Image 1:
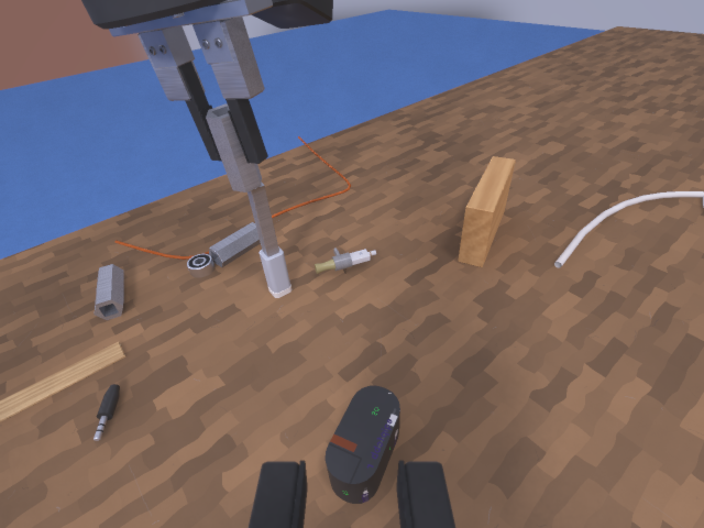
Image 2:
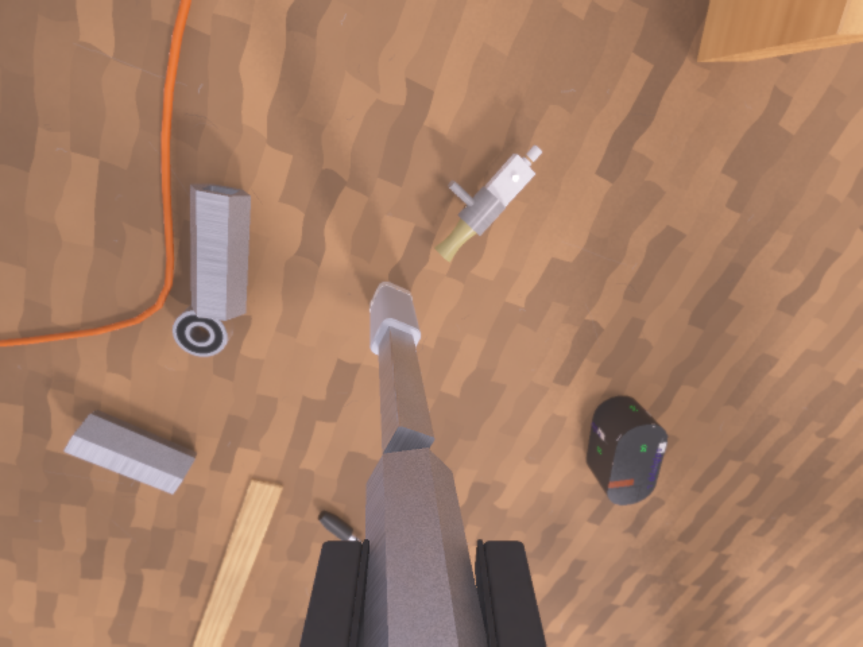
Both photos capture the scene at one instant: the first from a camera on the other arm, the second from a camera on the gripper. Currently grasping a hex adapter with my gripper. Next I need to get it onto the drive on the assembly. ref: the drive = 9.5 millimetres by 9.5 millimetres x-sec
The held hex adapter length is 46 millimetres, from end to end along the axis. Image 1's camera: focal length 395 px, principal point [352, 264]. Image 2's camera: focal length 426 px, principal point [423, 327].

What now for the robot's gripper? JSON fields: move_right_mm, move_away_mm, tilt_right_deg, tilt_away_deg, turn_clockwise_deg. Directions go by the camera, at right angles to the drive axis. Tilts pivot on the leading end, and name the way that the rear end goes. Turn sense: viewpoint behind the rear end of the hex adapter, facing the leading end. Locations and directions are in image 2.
{"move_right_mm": 0.6, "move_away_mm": -5.7, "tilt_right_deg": 1, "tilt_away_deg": -5, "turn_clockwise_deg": 2}
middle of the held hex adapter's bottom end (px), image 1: [247, 184]
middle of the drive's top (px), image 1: [254, 184]
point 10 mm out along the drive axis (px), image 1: [251, 170]
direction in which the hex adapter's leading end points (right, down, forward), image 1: [0.11, 0.72, 0.69]
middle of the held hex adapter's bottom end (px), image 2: [409, 476]
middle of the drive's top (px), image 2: [408, 447]
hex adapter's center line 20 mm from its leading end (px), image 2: [417, 560]
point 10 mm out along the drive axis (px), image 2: [412, 479]
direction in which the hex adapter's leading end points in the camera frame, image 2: [-0.10, -0.50, 0.86]
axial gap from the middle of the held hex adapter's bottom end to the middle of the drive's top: 3 mm
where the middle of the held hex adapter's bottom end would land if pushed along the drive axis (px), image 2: [408, 466]
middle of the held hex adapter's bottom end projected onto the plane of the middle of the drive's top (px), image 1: [248, 189]

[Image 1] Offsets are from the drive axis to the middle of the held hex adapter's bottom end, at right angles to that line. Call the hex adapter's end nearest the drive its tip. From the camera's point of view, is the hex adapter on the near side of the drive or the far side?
The near side.

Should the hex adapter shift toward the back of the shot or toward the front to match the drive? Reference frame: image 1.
Toward the back
